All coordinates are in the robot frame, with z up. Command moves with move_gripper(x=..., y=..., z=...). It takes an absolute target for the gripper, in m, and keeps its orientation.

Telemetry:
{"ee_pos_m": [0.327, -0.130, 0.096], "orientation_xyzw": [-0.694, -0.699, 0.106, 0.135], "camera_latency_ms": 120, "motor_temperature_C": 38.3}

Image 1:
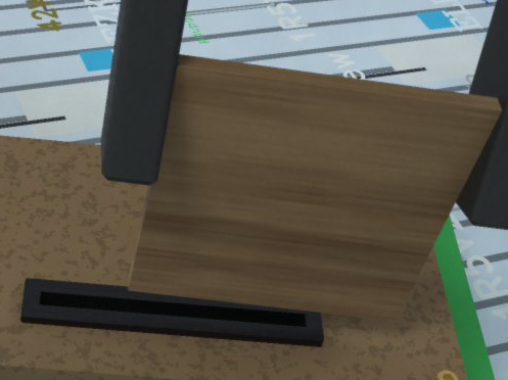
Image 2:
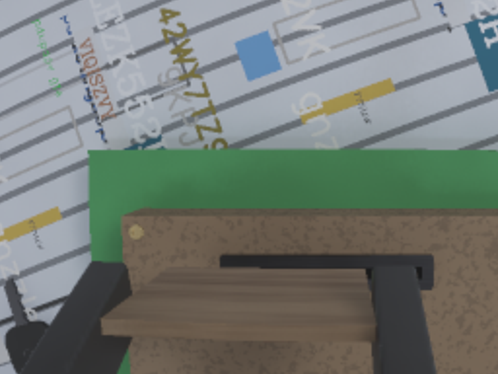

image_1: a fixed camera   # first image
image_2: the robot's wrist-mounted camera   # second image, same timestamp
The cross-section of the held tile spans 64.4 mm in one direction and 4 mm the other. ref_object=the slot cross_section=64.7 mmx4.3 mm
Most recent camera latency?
120 ms
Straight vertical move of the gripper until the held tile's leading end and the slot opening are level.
move_gripper(x=0.327, y=-0.130, z=0.088)
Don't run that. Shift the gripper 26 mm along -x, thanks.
move_gripper(x=0.301, y=-0.130, z=0.096)
